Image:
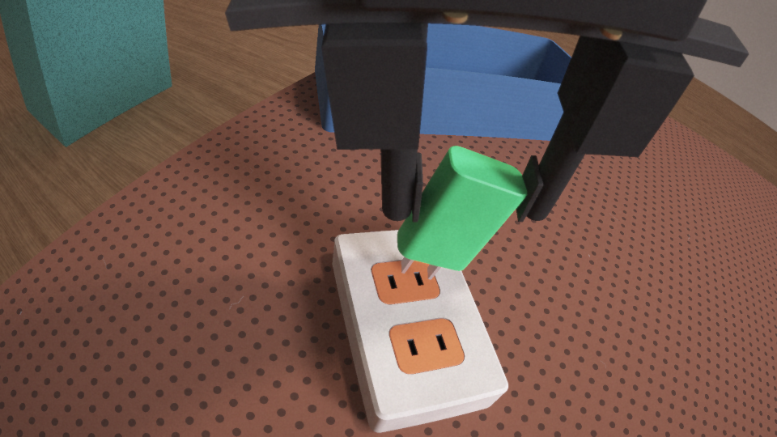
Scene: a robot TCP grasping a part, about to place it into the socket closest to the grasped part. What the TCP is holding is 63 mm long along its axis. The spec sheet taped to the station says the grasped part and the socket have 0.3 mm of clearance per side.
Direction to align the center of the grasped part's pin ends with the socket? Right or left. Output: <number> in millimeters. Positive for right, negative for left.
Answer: -3.0
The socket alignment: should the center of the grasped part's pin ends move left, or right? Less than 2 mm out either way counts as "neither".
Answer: Left
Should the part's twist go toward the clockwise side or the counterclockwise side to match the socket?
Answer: counterclockwise
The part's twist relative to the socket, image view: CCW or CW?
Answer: CW
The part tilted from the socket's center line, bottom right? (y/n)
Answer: No
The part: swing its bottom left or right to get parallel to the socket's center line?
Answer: Right
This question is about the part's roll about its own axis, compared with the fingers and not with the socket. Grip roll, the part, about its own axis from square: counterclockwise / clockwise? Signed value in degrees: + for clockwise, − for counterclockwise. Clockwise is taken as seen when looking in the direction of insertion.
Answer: 0
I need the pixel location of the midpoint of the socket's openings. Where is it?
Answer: (405, 280)
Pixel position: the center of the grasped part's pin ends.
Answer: (415, 271)
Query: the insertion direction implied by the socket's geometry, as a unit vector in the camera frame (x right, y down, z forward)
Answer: [-0.16, 0.69, 0.71]
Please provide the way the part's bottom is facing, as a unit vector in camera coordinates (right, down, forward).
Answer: [-0.37, 0.64, 0.68]
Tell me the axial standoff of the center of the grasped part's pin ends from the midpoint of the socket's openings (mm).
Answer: 7.7 mm
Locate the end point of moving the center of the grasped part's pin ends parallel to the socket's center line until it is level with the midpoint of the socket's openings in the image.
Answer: (412, 281)
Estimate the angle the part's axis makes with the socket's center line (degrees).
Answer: 12 degrees
